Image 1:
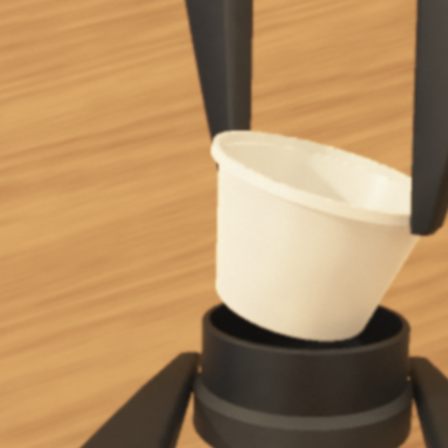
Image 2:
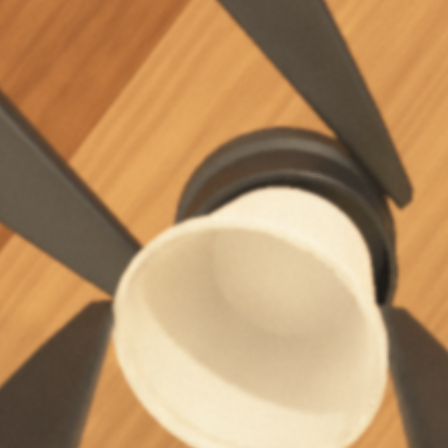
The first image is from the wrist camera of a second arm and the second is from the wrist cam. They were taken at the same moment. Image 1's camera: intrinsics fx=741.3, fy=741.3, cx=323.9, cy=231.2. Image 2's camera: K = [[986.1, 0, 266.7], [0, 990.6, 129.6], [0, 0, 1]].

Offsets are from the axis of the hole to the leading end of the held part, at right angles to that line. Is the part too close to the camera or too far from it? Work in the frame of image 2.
Too close

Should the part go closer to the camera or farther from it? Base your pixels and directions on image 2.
Farther

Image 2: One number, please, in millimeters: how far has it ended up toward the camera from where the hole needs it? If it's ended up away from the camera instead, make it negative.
+4.7 mm

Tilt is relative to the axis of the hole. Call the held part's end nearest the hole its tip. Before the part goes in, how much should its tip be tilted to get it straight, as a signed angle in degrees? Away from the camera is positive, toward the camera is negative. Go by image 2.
+2°

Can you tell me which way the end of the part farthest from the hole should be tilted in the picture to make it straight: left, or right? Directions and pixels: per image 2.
Right
